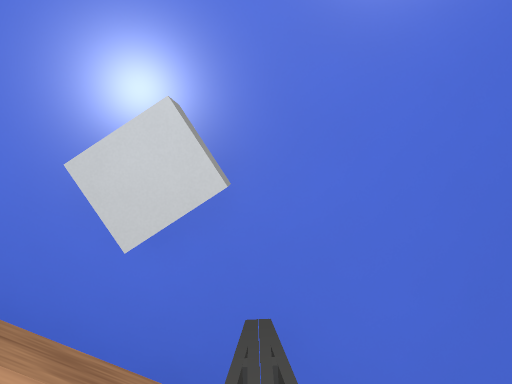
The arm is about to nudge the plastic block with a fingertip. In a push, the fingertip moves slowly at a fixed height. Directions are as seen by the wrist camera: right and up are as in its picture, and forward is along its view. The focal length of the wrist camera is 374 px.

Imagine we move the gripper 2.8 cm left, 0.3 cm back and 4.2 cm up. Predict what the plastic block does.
It slides along with almost no turn.
